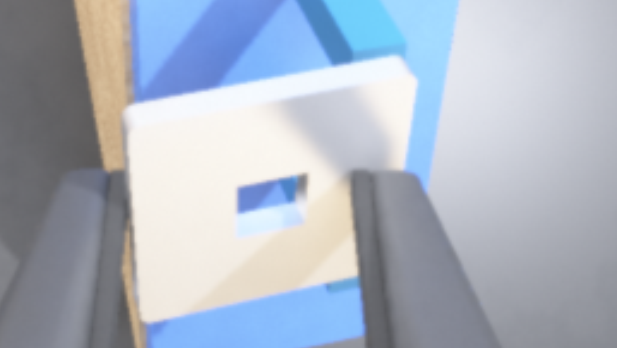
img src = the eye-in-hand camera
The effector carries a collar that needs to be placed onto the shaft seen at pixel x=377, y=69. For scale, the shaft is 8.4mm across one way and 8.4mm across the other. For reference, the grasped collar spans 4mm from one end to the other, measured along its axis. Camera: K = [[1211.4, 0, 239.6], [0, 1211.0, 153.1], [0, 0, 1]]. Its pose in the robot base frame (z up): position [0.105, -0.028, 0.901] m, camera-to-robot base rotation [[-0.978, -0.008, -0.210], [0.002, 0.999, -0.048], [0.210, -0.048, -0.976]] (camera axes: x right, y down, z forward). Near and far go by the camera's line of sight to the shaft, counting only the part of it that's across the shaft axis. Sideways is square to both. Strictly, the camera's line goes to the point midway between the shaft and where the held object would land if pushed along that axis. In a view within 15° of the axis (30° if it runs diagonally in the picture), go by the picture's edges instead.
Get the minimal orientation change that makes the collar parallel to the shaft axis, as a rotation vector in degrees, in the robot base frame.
[2, 1, -1]
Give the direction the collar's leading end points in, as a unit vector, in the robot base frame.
[0.14, -0.70, -0.70]
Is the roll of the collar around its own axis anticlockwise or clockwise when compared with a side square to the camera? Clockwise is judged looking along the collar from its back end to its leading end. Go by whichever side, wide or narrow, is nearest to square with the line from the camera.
Clockwise
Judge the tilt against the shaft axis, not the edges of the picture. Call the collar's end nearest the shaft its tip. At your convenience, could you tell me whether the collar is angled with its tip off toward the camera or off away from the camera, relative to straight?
Toward
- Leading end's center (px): (262, 184)
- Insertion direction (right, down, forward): [-0.27, -0.64, 0.71]
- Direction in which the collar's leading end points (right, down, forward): [-0.29, -0.66, 0.69]
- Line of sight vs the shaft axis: 44 degrees
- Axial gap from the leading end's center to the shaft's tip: 1.59 cm
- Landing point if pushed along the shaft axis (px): (230, 111)
